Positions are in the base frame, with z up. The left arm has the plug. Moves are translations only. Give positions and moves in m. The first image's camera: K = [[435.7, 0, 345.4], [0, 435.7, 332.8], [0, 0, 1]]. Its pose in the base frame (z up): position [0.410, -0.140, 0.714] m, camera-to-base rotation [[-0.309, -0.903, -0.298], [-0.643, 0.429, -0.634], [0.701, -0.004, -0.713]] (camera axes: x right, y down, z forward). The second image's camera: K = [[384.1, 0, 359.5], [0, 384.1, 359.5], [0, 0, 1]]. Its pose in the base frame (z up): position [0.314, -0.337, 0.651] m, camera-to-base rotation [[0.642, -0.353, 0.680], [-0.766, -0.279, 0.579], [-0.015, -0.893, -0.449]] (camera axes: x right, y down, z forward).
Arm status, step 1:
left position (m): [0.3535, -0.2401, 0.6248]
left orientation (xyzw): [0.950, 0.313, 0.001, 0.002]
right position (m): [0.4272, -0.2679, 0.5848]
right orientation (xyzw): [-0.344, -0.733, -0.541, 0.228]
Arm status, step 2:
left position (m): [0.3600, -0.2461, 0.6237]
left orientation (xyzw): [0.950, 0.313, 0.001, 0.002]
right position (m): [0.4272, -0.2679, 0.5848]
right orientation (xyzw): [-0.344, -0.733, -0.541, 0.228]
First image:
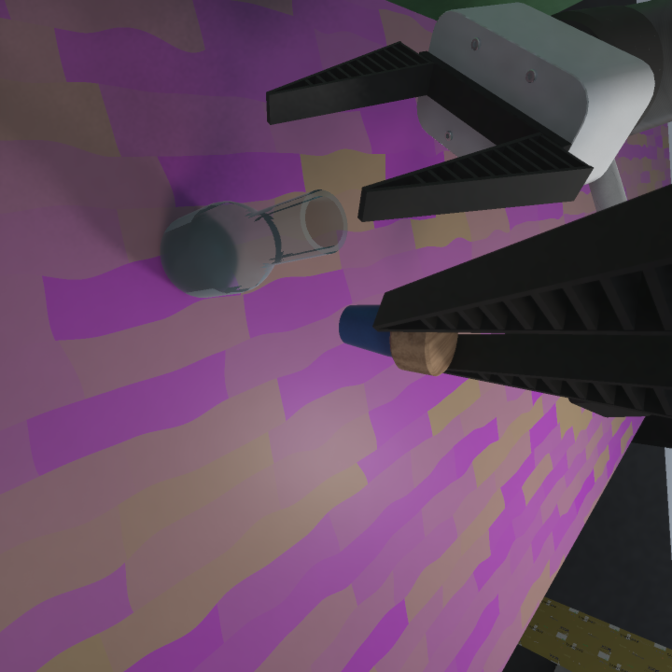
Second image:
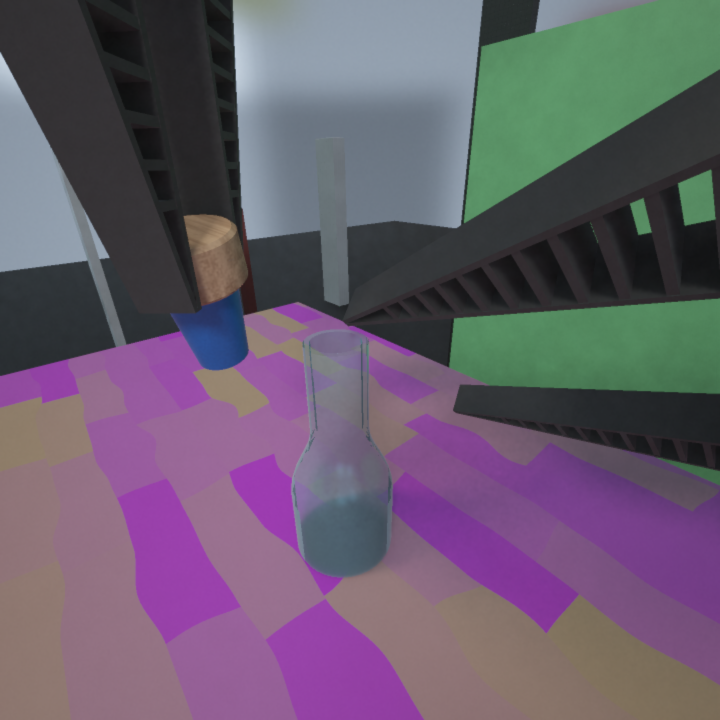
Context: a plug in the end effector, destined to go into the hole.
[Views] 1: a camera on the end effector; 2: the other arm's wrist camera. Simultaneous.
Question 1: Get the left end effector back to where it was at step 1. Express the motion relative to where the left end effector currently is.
[-0.0065, 0.0060, 0.0011]
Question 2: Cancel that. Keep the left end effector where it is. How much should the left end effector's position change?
[0.0000, 0.0000, 0.0000]
